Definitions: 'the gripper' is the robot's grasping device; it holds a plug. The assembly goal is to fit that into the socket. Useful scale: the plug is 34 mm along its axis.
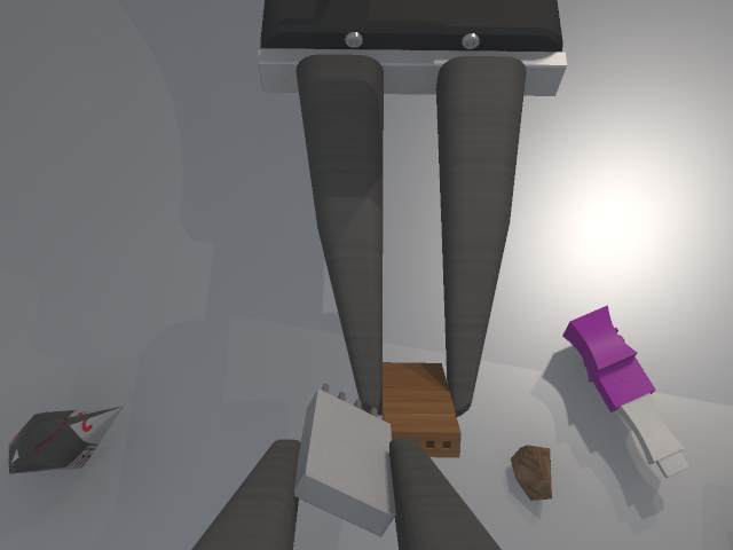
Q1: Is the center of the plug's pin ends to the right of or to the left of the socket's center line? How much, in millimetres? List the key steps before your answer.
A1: Tip at (349, 398), socket at (422, 444)
Gap along the axis ≈ 9.9 mm
Pushed straight in, it lands at (351, 378)
Its miss has a component of 67.0 px to the left
Scale that way ≈ 4.78 px/mm
Offset = 67.0 / 4.78 = 14.0 mm
Answer: left, 14.0 mm

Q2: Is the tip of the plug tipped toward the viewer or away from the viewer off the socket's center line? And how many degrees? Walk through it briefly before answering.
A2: If it were straight, the plug would be seen about 24° from end-on
It's seen about 27° from end-on
Its back end leans 27 - 24 = 3° away from the viewer, so its tip points toward the viewer
Answer: toward, 3°

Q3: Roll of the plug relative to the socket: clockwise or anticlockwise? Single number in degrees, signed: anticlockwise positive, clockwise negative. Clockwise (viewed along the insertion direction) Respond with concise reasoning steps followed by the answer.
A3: Across its tip, its midline runs from (323, 385) to (376, 411)
Matched to the socket, that would run from (320, 397) to (379, 398)
So it's rolled about 28° clockwise
Answer: -28

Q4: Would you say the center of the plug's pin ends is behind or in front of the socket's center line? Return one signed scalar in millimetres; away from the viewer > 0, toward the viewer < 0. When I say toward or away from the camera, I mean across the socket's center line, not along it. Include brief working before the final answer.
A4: Tip at (349, 398), socket at (422, 444)
Gap along the axis ≈ 9.9 mm
Pushed straight in, it lands at (351, 378)
Its miss has a component of 69.8 px toward the viewer
Scale that way ≈ 4.42 px/mm
Offset = 69.8 / 4.42 = 15.8 mm
Answer: -15.8

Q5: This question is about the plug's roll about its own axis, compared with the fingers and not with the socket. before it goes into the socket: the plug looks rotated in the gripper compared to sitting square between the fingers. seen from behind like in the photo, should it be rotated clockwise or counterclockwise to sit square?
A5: counterclockwise

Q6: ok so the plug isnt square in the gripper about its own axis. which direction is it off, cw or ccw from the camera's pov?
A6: cw

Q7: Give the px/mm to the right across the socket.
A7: 4.7

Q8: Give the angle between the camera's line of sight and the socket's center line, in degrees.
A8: 28°

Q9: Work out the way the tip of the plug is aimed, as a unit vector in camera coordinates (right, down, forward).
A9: [0.01, -0.29, 0.96]

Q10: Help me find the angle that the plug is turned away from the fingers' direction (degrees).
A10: 3°

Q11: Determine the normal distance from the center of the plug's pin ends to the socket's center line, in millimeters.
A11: 21.1 mm
